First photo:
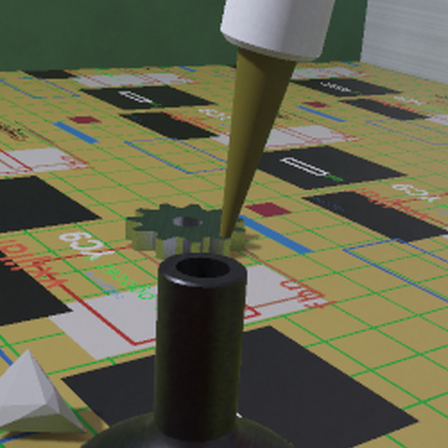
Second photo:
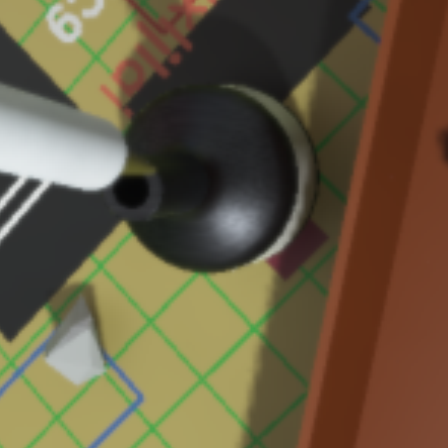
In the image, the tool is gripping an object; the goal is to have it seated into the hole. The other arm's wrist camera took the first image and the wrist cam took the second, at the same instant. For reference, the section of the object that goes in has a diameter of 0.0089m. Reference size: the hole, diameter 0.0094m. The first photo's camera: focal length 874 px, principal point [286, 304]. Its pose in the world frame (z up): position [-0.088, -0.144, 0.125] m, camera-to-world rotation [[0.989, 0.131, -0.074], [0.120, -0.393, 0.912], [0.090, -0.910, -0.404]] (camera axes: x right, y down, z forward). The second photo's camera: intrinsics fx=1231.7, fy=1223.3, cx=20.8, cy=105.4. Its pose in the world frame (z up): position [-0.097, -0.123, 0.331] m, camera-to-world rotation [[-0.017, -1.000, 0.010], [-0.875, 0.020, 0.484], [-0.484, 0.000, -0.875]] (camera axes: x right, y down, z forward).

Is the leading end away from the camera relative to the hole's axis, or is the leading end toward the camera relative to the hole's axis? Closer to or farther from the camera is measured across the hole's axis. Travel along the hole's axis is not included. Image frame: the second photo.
Toward

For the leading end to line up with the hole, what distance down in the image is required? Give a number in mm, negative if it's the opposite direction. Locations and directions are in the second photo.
3.7

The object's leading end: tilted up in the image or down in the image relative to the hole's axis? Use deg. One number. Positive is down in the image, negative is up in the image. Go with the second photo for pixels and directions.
9

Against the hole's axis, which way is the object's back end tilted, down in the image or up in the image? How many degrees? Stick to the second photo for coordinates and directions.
Up, 9°

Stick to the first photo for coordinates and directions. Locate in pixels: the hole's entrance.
[203, 267]

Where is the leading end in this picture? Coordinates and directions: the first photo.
[225, 235]

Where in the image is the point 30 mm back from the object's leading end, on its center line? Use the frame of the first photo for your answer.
[270, 44]

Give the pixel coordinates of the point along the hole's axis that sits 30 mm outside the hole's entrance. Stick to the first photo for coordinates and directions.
[213, 91]

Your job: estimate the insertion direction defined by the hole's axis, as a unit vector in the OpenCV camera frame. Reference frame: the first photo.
[-0.09, 0.91, 0.40]

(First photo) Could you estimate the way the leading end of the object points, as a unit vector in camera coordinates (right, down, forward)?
[-0.24, 0.88, 0.40]

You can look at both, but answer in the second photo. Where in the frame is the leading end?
[152, 169]

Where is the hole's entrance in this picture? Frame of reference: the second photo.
[131, 189]

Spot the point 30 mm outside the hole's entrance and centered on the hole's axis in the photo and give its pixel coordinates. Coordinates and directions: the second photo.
[73, 197]

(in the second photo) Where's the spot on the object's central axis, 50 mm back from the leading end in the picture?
[46, 140]

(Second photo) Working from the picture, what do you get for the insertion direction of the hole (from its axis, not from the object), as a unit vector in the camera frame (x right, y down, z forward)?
[0.48, 0.00, 0.87]

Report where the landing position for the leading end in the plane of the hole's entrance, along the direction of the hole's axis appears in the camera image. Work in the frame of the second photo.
[169, 167]

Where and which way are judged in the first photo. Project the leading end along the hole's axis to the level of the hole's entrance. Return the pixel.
[221, 292]

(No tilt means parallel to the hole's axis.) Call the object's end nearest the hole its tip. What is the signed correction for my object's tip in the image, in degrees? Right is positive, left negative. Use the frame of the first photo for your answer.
9°

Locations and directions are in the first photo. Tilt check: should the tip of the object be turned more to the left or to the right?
right

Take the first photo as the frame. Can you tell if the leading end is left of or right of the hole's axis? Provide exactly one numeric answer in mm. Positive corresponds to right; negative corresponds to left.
3.3

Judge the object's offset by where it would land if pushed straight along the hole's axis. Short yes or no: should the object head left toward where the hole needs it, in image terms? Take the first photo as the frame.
Yes
